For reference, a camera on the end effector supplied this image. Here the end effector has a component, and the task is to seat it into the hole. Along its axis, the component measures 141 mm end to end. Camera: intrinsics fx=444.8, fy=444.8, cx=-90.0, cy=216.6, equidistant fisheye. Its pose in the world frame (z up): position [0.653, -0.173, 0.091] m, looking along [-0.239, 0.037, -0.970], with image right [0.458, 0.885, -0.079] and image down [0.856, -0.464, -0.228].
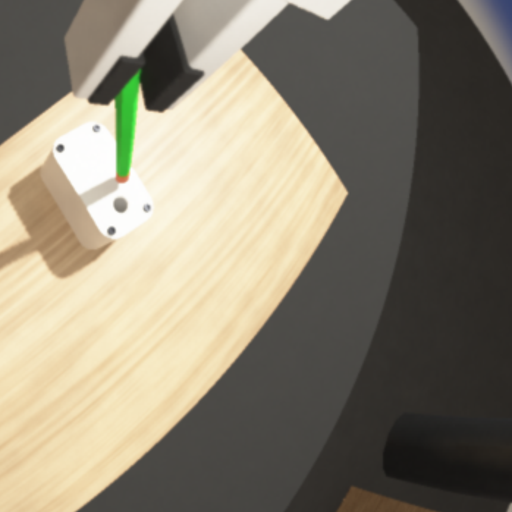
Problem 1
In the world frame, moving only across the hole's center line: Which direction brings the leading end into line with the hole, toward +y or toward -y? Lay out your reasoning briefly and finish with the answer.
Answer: Move to the right ≈ -0.8 mm, along [0.46, 0.89, 0.00]
Move toward the bottom of the picture ≈ 14.4 mm, along [0.89, -0.46, 0.00]
y: -0.8 × 0.89 + 14.4 × -0.46 = -7.3 mm
Answer: -y
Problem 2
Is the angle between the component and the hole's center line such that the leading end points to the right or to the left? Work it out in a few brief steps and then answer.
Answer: Leading end at (122, 176)
50 mm back along its center line: (124, 146)
If it were straight, that would be at (161, 142)
The difference has a component of 34.3 px to the left
At about 1.95 px/mm, that's 34.3 / 1.95 = 17.6 mm
Its back end leans asin(17.6 / 50) = 21° that way, so its leading end points to the right
Answer: Right
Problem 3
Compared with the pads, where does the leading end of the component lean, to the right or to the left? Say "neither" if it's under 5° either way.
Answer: Right
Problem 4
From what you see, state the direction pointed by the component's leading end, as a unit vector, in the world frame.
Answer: [0.14, 0.32, -0.94]
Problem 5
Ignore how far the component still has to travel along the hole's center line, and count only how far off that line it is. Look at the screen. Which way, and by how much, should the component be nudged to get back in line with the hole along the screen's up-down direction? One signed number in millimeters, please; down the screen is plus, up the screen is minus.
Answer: +14.4 mm
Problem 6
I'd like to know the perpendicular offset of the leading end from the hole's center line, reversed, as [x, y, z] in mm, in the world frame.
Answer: [12.4, -7.4, 0.0]
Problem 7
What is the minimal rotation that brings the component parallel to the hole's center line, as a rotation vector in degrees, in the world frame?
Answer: [-19, 8, 0]
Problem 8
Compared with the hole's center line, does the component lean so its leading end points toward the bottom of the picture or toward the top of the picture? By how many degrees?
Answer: Up, 1°
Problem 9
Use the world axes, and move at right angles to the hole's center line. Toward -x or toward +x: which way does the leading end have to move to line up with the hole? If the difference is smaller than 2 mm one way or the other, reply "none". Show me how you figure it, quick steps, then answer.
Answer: Move to the right ≈ -0.8 mm, along [0.46, 0.89, 0.00]
Move toward the bottom of the picture ≈ 14.4 mm, along [0.89, -0.46, 0.00]
x: -0.8 × 0.46 + 14.4 × 0.89 = 12.4 mm
Answer: +x
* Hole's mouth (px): (120, 204)
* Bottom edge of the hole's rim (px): (121, 213)
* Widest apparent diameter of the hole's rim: 17 px
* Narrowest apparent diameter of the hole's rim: 15 px
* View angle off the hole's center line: 27°
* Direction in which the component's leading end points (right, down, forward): [0.43, 0.18, 0.89]
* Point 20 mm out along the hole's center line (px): (134, 194)
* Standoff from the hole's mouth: 4.9 mm
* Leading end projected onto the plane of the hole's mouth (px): (119, 179)
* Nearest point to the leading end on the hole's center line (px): (124, 202)
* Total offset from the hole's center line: 14.4 mm
